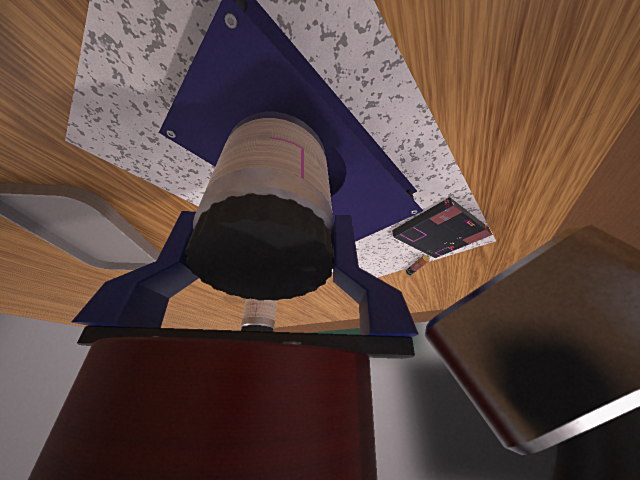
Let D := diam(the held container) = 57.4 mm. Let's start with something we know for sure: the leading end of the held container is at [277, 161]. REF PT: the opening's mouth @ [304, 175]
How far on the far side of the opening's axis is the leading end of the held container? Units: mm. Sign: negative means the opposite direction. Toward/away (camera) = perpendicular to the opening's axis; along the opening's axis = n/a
-19
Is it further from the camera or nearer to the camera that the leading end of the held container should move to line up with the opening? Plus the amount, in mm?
further, 19 mm
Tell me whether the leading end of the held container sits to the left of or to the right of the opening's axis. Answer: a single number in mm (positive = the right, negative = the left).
-18
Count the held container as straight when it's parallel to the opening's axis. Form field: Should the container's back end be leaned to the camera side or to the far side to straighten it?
The back end should be leaned 7° to the far side.
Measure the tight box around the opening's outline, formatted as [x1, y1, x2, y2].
[261, 136, 346, 203]
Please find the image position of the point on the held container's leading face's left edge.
[230, 155]
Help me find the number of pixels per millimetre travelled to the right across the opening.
1.4
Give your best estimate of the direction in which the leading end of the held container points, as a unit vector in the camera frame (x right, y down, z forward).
[-0.04, -0.77, 0.64]
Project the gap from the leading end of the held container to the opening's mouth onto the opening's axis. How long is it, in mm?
14 mm
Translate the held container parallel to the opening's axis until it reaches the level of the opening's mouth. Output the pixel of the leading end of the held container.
[280, 147]
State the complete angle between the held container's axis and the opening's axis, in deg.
8°
